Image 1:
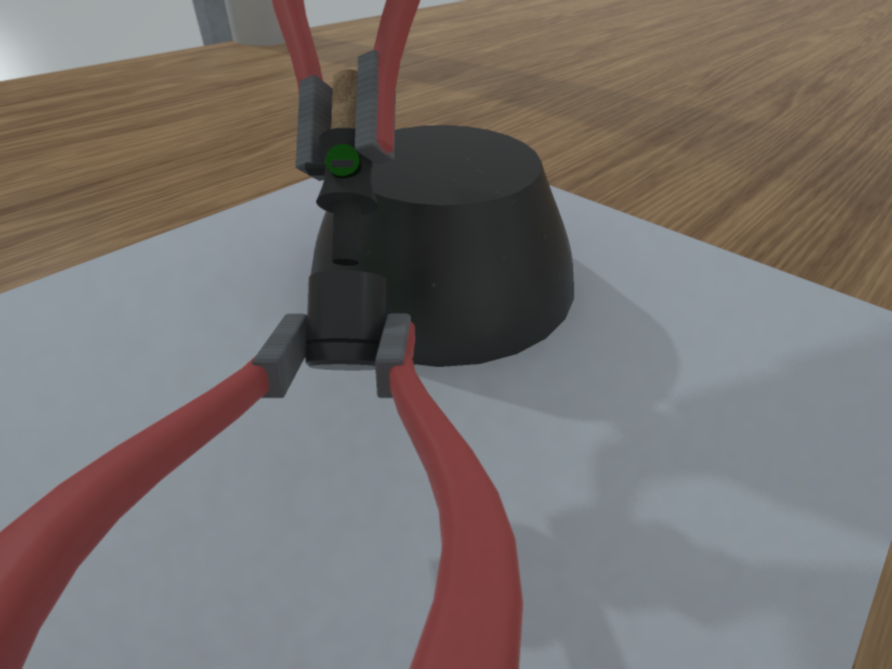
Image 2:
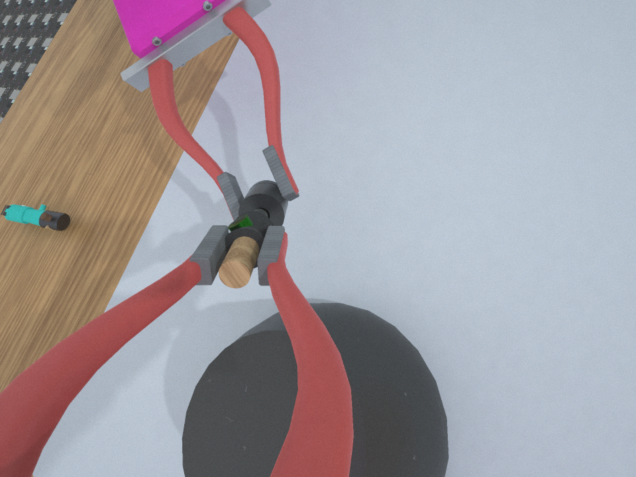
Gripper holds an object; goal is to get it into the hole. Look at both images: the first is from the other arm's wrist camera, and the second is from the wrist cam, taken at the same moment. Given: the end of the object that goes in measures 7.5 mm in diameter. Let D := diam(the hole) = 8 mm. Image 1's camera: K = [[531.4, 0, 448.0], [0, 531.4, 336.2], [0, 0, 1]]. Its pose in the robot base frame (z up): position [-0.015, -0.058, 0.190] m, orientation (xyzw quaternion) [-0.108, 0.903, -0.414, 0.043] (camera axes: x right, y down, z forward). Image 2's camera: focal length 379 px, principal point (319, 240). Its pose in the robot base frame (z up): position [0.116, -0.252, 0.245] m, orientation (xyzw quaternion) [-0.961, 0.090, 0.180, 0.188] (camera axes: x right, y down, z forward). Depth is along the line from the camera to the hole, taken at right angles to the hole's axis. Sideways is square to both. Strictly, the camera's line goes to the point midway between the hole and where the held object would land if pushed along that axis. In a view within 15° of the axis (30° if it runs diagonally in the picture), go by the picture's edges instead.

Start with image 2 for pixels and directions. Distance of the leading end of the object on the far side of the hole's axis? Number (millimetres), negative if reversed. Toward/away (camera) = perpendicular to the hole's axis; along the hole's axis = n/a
-1
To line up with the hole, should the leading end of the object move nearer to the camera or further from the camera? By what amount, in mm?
further, 1 mm
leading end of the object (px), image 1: (345, 262)
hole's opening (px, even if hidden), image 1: (348, 280)
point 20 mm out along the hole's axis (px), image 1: (350, 211)
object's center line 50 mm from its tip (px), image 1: (350, 93)
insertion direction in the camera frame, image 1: [0.00, 0.99, -0.14]
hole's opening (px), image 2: (261, 215)
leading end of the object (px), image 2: (259, 216)
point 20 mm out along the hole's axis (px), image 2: (254, 232)
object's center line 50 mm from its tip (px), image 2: (236, 269)
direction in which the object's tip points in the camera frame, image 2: [0.01, -0.41, 0.91]
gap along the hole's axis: 5 mm
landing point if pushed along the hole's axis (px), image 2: (261, 212)
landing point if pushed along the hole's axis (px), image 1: (345, 279)
